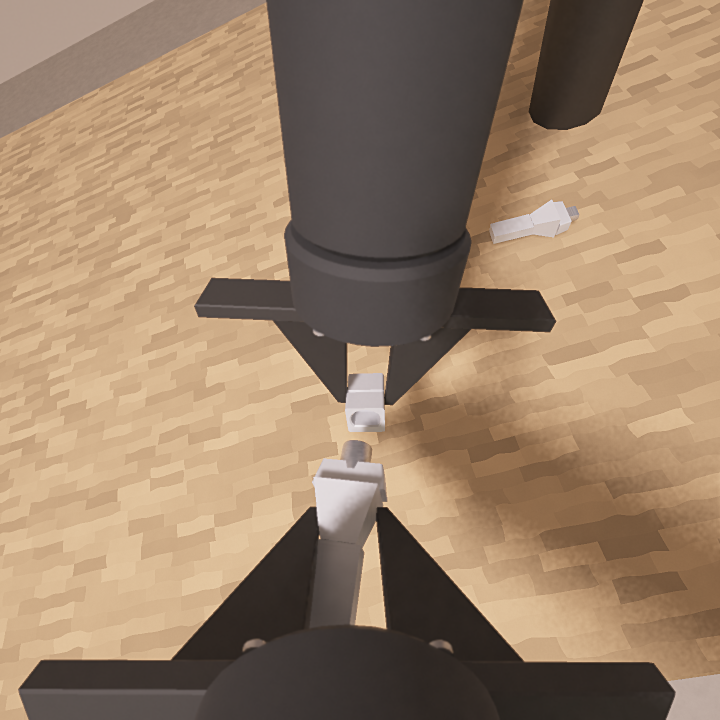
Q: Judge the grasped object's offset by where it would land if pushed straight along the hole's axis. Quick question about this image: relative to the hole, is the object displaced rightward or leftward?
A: It's displaced leftward.

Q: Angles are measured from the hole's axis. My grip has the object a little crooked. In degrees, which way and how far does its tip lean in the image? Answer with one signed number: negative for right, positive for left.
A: -6°

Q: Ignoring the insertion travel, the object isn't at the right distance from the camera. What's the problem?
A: It's too close to the camera.

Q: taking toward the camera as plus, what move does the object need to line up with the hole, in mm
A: -9.0 mm

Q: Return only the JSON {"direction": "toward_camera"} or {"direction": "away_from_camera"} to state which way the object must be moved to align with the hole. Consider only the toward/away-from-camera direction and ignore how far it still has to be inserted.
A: {"direction": "away_from_camera"}

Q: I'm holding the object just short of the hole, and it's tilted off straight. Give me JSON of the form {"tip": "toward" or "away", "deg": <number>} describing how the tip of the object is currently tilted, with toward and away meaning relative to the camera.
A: {"tip": "toward", "deg": 7}

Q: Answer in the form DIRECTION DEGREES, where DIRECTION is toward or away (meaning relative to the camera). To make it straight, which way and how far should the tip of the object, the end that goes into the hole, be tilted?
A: away 7

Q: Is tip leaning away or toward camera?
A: toward
